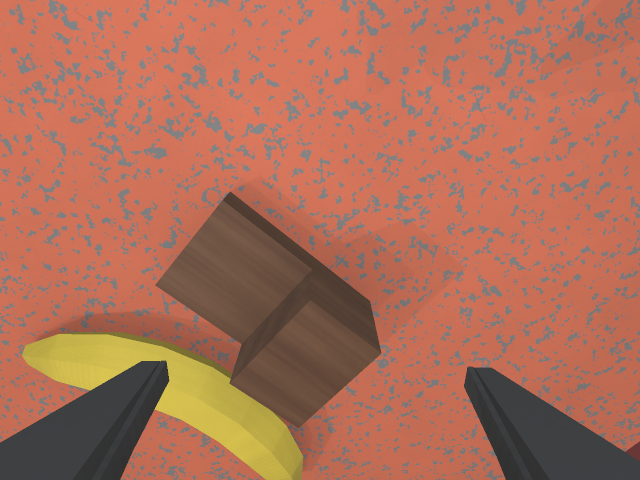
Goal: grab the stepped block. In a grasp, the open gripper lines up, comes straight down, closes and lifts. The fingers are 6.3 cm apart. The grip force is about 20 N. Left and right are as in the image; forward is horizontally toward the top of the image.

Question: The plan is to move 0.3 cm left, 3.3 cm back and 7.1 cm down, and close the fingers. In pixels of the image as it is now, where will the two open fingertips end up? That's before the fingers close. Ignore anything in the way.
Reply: (233, 320) and (388, 324)

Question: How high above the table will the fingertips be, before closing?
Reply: 4.6 cm

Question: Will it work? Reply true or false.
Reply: false

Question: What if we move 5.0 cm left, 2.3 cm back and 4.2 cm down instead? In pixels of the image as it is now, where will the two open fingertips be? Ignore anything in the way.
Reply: (72, 341) and (263, 345)

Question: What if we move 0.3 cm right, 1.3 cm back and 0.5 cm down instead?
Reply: (197, 399) and (463, 404)

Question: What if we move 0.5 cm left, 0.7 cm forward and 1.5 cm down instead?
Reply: (165, 304) and (426, 310)

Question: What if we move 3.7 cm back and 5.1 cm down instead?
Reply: (232, 360) and (405, 363)

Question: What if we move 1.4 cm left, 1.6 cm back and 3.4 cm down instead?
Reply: (170, 337) and (375, 341)

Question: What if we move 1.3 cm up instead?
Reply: (143, 417) and (488, 423)

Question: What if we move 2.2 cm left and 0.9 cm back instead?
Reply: (73, 404) and (358, 410)
